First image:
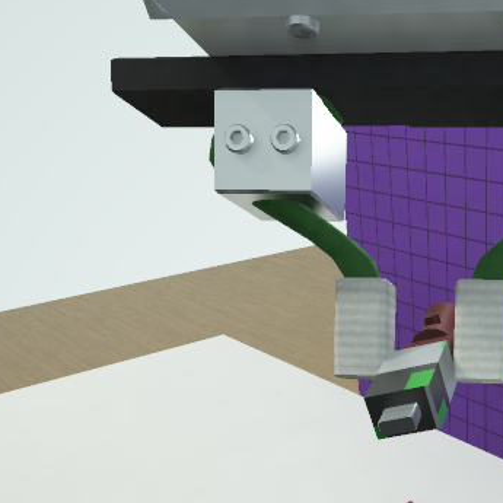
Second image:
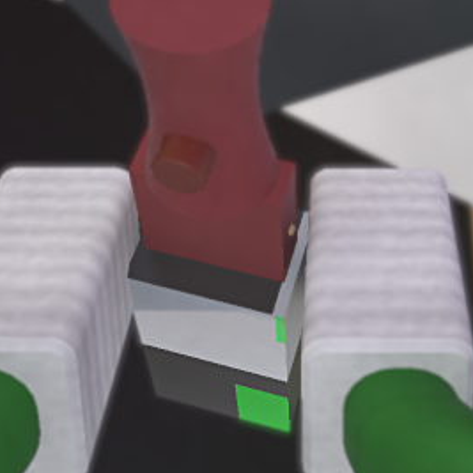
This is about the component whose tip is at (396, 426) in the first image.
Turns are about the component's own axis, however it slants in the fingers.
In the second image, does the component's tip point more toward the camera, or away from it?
Away
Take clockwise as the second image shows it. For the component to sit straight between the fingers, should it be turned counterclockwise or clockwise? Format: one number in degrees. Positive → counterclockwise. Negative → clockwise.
14
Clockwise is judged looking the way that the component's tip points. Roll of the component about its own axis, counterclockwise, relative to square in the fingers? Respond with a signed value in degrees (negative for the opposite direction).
-14
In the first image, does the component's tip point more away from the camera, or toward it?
Toward
